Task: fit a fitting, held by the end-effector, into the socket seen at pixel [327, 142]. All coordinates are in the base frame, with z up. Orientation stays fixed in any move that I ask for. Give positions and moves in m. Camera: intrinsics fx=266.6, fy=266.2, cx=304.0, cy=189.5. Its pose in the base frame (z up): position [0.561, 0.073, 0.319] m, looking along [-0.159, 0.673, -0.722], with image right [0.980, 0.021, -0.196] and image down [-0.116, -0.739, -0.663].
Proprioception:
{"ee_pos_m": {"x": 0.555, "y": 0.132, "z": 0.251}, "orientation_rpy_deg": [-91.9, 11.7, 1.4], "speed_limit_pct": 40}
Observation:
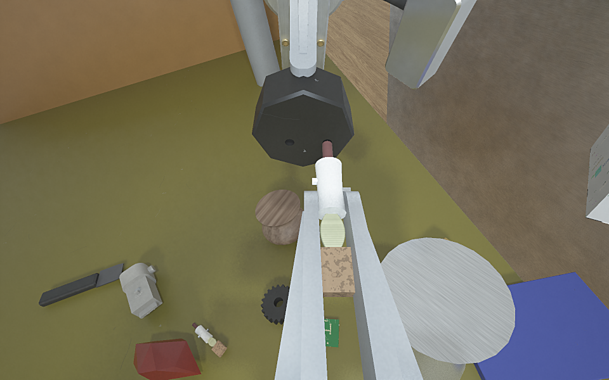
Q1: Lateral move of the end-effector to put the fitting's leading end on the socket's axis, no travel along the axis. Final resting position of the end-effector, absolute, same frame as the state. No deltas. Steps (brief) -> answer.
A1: Now at {"x": 0.555, "y": 0.132, "z": 0.251}
Move by {"x": -0.001, "y": 0.002, "z": -0.015}
x: 0.555 - 0.001 = 0.554
y: 0.132 + 0.002 = 0.134
z: 0.251 - 0.015 = 0.236
Final answer: {"x": 0.554, "y": 0.134, "z": 0.236}
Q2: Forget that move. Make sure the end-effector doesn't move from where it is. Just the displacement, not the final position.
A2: {"x": 0.000, "y": 0.000, "z": 0.000}
